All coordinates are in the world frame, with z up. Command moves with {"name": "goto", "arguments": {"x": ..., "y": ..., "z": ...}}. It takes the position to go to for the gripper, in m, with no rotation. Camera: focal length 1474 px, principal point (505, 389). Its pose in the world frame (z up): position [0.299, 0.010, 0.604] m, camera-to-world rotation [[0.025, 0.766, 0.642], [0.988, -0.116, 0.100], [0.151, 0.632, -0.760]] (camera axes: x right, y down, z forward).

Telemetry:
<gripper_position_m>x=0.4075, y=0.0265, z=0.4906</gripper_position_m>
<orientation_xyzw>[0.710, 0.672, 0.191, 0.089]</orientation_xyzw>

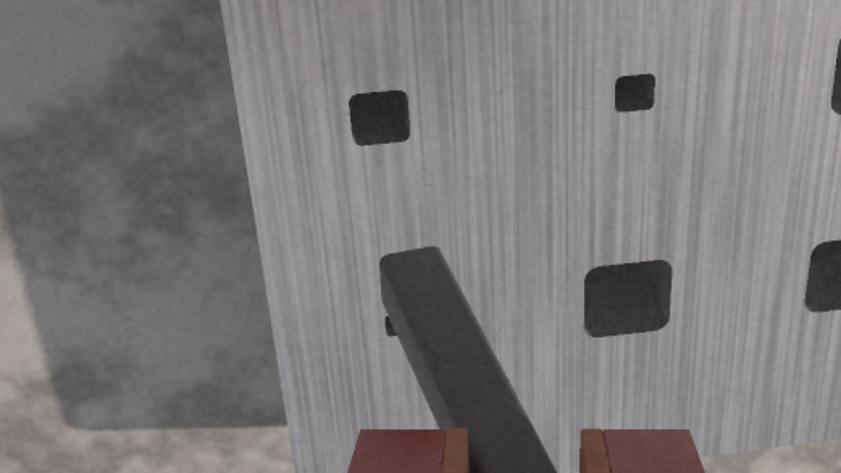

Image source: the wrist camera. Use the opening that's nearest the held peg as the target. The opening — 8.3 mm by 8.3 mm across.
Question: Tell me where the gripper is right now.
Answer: x=0.4075, y=0.0265, z=0.4906
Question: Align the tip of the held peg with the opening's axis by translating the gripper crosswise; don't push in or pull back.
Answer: {"name": "goto", "arguments": {"x": 0.4028, "y": 0.0257, "z": 0.4906}}
